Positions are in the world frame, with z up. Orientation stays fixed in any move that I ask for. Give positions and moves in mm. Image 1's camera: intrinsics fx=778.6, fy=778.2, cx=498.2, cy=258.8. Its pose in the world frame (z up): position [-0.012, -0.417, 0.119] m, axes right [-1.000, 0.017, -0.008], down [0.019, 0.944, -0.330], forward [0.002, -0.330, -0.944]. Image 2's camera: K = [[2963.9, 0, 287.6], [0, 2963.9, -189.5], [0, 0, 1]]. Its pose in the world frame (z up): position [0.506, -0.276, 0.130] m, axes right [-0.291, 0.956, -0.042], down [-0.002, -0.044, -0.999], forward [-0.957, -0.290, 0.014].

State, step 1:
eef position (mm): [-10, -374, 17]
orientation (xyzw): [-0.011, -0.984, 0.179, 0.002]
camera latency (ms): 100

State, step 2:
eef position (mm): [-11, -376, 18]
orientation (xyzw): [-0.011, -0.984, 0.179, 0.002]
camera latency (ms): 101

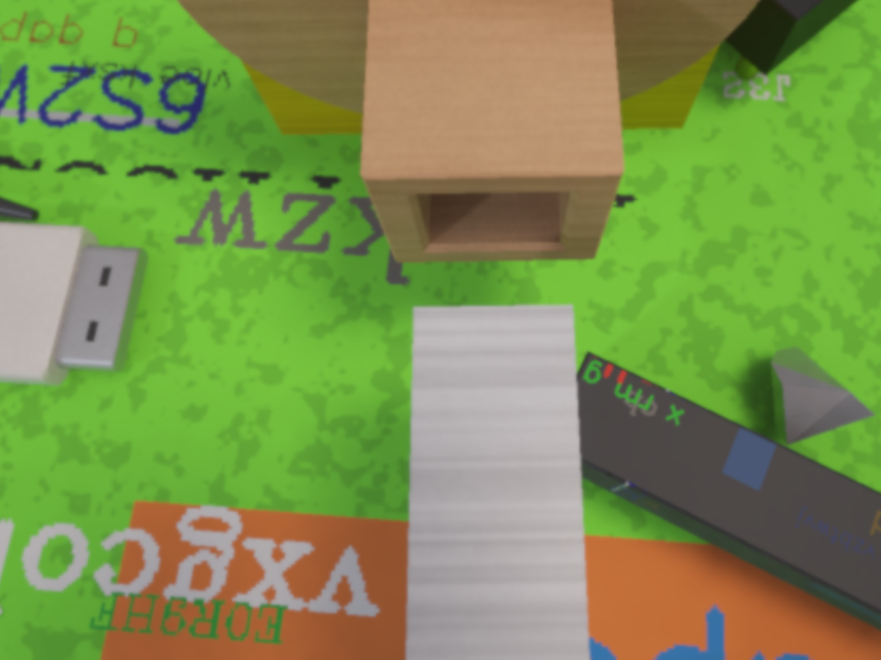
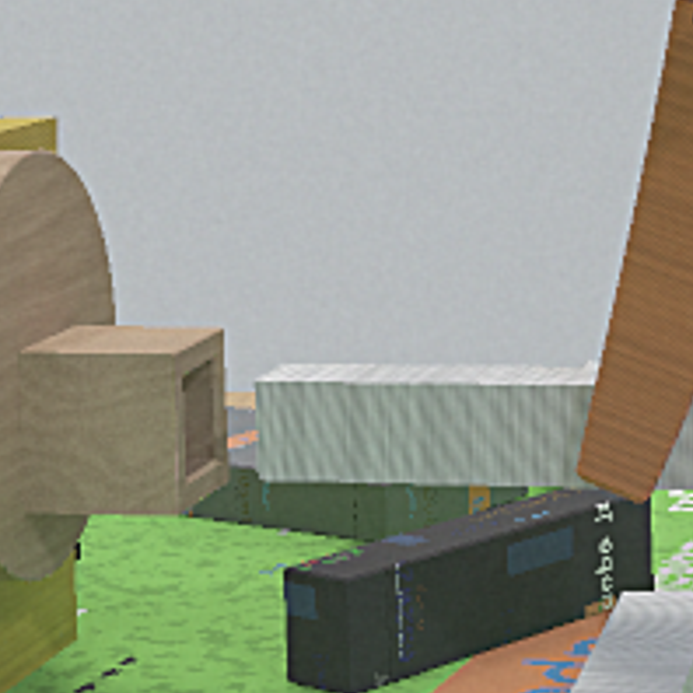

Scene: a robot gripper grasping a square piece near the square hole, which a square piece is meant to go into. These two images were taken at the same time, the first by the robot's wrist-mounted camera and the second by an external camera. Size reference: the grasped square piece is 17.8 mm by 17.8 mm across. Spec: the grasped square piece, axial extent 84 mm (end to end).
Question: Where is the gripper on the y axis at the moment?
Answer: -376

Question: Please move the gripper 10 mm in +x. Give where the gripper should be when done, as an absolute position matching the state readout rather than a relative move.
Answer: [-1, -376, 18]

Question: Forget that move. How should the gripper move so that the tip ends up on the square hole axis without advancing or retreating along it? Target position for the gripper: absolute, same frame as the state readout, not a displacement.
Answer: [-11, -376, 18]

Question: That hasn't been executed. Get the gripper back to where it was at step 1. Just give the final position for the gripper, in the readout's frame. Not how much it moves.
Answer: [-10, -374, 17]
